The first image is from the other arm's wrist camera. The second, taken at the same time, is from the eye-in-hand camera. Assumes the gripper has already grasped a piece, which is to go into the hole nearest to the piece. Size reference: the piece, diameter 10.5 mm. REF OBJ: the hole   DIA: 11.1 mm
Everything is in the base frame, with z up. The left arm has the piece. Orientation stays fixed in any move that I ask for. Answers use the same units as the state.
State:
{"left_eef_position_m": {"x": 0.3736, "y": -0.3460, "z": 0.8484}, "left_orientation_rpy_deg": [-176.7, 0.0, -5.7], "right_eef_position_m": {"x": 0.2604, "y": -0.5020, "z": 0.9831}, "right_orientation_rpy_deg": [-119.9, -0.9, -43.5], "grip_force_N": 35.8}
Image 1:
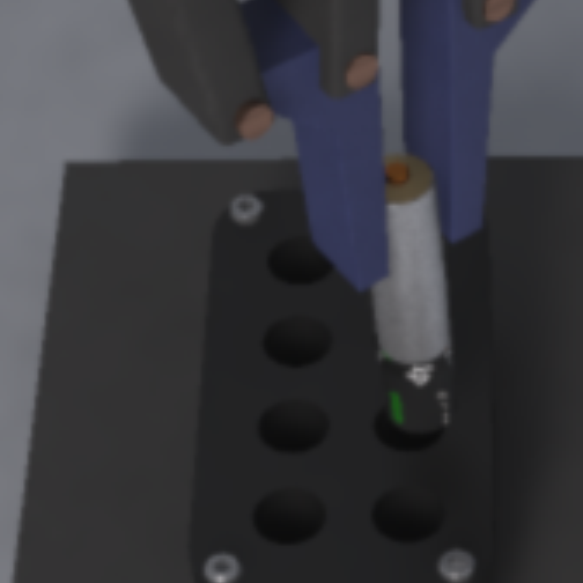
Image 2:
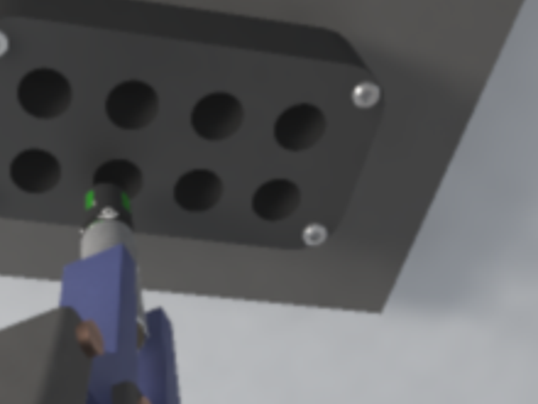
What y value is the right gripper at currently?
-0.5020
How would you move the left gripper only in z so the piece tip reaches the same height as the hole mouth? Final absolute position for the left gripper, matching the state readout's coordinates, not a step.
{"x": 0.3736, "y": -0.3460, "z": 0.8421}
